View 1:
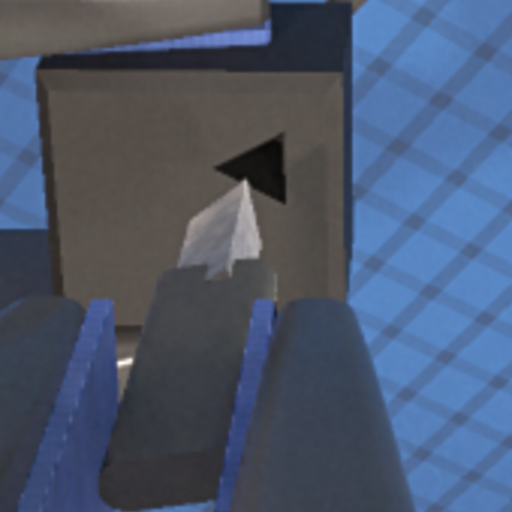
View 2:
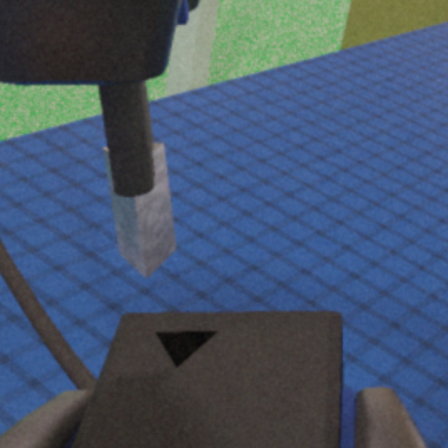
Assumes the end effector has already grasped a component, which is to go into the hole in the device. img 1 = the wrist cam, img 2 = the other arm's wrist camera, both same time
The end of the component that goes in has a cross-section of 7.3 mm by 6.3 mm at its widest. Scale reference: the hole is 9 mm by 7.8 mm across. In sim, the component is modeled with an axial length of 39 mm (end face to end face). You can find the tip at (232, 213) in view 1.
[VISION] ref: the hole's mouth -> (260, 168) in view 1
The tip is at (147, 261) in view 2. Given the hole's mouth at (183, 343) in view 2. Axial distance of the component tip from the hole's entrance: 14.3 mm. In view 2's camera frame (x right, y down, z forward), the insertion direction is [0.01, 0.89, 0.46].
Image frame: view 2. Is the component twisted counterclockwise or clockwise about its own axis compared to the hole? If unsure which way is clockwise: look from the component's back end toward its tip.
Counterclockwise
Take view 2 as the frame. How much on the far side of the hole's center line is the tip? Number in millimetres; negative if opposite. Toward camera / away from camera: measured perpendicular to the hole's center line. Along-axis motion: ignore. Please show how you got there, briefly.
View 2: tip at (147, 261), hole at (183, 343)
View 1: tip at (232, 213), hole at (260, 168)
Let g be the gap along the axis, d the offset away from view 2's camera, and s the offset to the right in view 2
s ≈ -3.2 mm
In view 2 it looks 11.0 mm out along the axis: 0.79 g + 0.62 d + 0.01 s = 11.0
In view 1 it looks -1.8 mm across the axis (right is positive): 0.89 d + 0.45 s = -1.8
Solving: g = 14.3 mm, d = -0.4 mm
=> -0.4
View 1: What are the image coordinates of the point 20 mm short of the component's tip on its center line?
(205, 331)
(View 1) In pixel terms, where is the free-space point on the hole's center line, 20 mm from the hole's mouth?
(239, 271)
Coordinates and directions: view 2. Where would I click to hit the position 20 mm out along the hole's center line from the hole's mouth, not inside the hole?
(167, 218)
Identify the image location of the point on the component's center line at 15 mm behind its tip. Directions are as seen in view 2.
(133, 157)
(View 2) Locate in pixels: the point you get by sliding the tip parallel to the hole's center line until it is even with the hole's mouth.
(160, 349)
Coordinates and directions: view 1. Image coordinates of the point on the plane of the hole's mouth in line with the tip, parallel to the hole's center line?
(249, 144)
